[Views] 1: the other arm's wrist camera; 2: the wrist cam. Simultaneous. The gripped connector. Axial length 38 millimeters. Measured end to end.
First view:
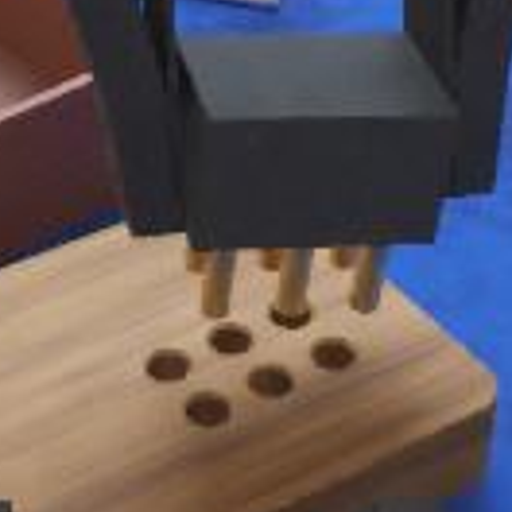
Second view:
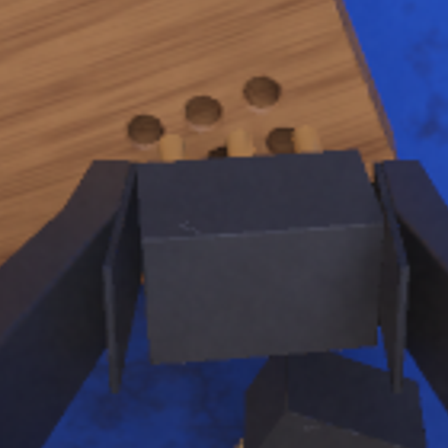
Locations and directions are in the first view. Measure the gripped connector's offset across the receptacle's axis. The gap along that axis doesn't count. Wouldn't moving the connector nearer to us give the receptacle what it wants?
Yes

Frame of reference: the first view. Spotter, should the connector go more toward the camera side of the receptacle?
Yes

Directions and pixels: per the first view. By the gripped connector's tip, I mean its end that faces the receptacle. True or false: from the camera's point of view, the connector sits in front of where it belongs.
False

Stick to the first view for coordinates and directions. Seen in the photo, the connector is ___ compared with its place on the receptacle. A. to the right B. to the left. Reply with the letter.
A

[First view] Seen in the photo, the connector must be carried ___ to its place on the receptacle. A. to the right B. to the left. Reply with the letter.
B

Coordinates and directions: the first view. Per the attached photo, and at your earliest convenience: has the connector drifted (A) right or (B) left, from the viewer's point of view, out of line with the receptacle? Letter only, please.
A

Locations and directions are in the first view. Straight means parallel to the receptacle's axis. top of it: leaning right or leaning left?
right

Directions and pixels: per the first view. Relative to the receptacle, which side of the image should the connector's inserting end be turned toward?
Right

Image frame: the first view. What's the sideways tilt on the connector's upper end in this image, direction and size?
Right, 6°

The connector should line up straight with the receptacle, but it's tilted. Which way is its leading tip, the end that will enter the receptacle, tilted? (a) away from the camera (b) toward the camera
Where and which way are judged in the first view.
b

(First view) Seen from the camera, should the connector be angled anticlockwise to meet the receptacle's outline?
Yes

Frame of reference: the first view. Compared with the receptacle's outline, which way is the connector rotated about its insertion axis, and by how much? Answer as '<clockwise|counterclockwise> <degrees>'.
clockwise 21

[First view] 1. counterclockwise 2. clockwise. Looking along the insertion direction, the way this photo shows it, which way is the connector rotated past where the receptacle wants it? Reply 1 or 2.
2
